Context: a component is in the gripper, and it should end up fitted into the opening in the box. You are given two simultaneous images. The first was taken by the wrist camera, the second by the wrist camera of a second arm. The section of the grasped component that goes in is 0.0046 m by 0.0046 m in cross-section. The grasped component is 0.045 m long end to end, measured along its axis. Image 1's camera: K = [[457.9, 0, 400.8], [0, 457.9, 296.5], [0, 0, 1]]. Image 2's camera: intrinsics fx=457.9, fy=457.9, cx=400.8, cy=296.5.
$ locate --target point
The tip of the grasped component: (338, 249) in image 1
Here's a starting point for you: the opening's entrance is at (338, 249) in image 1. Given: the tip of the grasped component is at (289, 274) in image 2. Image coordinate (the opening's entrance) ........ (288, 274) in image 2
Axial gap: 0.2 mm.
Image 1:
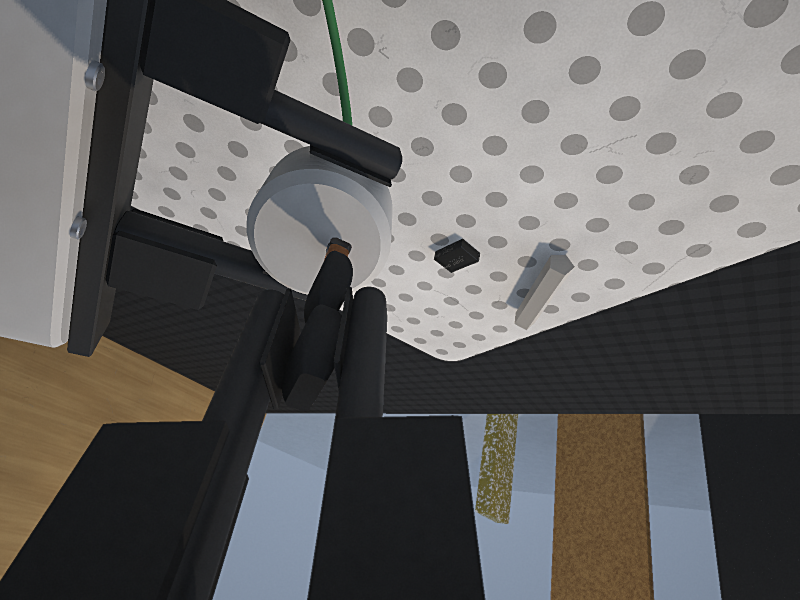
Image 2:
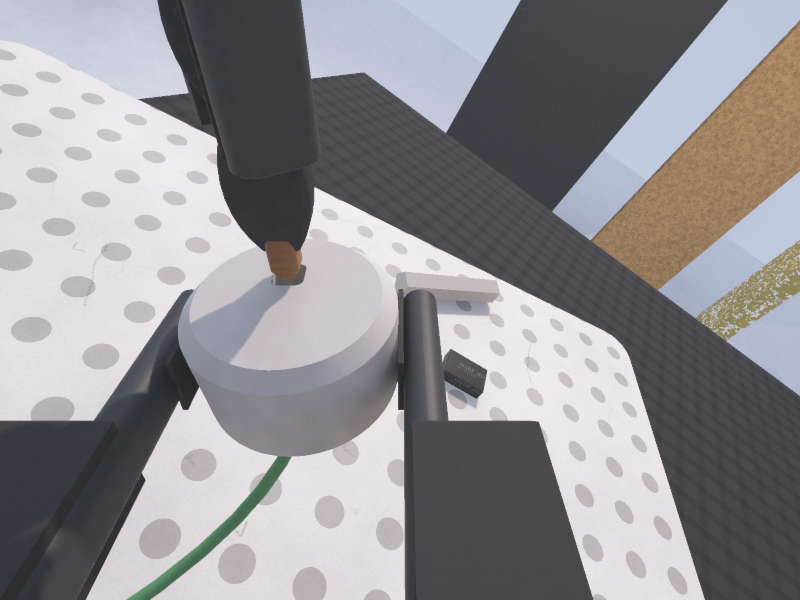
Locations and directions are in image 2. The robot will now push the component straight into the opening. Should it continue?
Yes. It's lined up and straight, so guide it straight in.
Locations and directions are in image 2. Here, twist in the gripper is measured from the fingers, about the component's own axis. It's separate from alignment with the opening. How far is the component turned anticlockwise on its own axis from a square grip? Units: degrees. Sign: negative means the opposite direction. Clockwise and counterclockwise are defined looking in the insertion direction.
-30
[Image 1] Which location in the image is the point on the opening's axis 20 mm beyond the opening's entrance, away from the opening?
(327, 298)
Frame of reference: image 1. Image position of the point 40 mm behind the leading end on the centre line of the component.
(310, 370)
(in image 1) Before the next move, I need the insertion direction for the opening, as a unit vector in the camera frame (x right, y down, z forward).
[0.01, -0.59, 0.81]
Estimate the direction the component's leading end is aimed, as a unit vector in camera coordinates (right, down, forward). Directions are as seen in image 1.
[0.00, -0.59, 0.81]
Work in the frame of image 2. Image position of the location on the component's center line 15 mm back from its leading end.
(271, 193)
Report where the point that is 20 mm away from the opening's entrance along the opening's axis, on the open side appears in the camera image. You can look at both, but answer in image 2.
(263, 162)
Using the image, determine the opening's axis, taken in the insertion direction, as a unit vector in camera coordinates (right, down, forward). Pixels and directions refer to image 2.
[0.00, 0.73, 0.69]
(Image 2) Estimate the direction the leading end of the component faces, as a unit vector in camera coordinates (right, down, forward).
[0.00, 0.73, 0.69]
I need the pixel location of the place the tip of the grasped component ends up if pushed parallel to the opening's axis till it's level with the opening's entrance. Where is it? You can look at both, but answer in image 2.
(289, 274)
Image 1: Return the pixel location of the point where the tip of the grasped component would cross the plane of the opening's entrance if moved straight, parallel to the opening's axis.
(338, 249)
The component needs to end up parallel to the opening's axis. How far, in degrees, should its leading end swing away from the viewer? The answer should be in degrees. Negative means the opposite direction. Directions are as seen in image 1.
0
